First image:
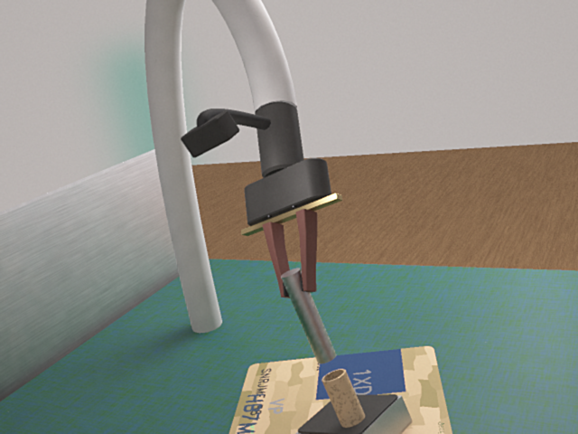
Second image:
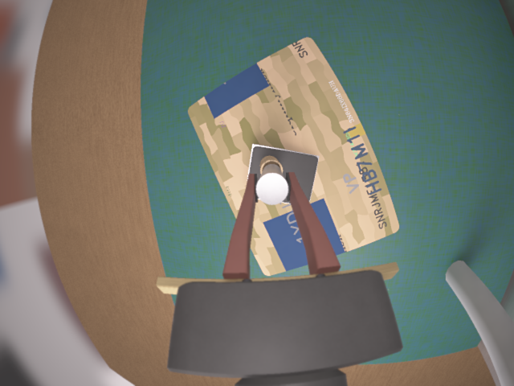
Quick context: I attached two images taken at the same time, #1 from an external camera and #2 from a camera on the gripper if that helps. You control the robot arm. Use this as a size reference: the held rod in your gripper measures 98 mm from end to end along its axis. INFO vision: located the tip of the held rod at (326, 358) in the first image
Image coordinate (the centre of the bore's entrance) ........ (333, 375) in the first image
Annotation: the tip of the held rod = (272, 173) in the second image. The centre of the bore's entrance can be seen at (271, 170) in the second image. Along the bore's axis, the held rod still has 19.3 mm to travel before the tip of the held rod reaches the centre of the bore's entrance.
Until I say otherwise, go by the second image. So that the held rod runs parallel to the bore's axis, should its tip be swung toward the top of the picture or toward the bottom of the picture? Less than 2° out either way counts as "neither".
Up
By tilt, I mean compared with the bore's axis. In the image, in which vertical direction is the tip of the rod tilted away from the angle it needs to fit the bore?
Down
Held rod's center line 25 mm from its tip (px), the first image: (317, 336)
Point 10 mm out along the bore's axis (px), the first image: (329, 366)
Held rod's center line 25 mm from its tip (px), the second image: (272, 176)
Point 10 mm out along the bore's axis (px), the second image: (272, 172)
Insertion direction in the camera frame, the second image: [0.00, -0.25, 0.97]
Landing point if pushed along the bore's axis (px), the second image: (271, 170)
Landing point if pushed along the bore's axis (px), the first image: (334, 375)
